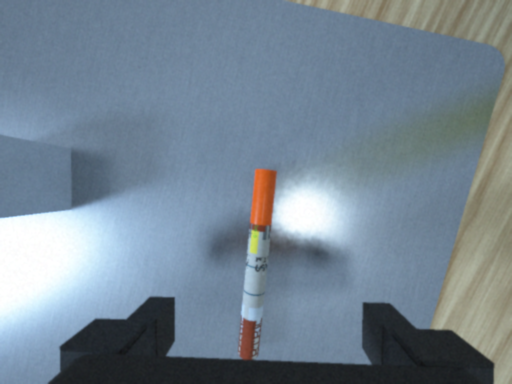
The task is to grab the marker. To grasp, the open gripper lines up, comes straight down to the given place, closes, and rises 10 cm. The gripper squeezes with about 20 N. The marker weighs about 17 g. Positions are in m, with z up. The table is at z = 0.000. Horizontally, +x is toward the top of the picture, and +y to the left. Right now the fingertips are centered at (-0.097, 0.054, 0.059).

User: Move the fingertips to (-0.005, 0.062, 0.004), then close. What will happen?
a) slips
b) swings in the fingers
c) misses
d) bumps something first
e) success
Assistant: e
